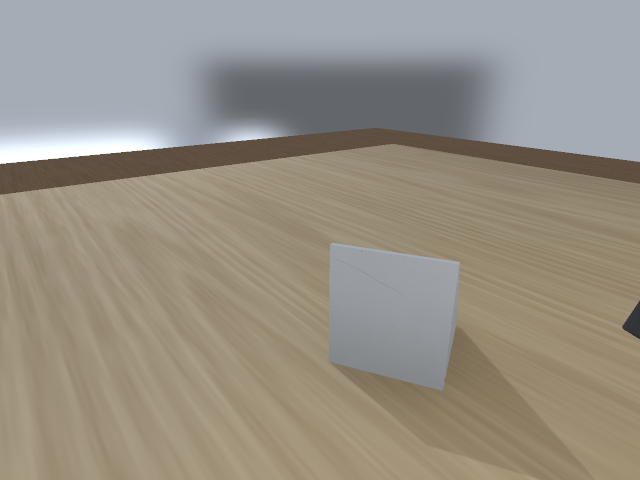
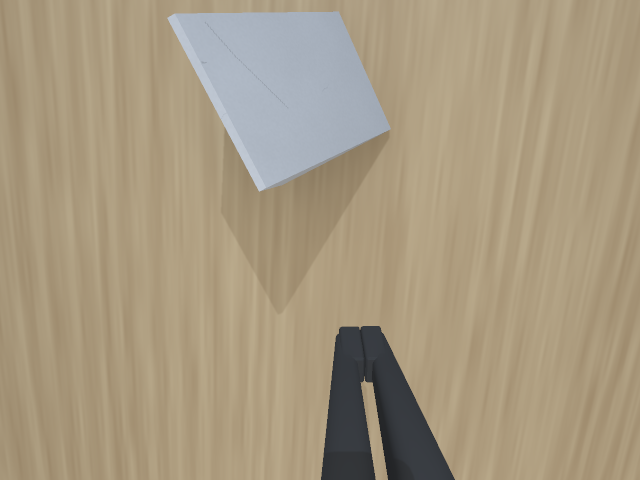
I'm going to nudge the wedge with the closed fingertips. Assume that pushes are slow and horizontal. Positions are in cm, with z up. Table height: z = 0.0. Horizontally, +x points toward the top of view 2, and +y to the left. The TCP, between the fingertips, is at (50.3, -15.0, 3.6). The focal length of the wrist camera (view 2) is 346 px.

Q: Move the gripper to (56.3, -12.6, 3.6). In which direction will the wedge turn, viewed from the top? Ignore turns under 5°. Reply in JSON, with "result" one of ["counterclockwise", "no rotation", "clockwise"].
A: {"result": "clockwise"}

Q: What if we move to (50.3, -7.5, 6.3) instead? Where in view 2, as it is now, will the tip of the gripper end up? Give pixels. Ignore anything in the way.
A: (45, 391)
